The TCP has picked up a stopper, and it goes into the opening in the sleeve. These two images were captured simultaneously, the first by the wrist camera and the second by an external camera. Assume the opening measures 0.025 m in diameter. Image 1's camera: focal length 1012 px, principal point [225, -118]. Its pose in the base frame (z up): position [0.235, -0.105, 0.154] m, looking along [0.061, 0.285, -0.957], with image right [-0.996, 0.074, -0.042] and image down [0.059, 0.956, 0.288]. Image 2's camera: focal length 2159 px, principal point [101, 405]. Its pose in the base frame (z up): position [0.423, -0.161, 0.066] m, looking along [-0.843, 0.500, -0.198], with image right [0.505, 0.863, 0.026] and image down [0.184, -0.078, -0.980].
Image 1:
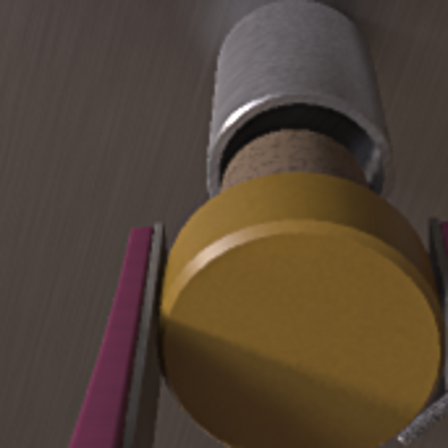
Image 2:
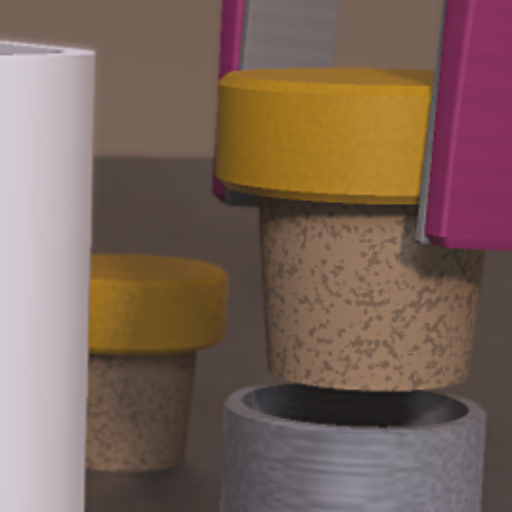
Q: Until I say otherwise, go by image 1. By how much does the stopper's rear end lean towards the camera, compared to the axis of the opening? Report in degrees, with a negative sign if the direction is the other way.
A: +1
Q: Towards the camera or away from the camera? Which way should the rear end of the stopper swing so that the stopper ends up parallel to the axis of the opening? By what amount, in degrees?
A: Away, 1°
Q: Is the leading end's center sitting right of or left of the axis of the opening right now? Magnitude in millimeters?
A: Left, 1.0 mm
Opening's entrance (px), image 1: [300, 177]
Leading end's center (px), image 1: [294, 196]
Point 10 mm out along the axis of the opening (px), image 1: [302, 217]
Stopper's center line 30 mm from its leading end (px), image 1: [300, 340]
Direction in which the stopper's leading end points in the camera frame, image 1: [0.04, -0.27, 0.96]
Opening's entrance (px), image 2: [354, 403]
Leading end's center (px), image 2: [367, 370]
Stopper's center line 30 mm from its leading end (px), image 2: [378, 95]
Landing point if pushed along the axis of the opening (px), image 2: [365, 405]
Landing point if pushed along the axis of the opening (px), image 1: [294, 181]
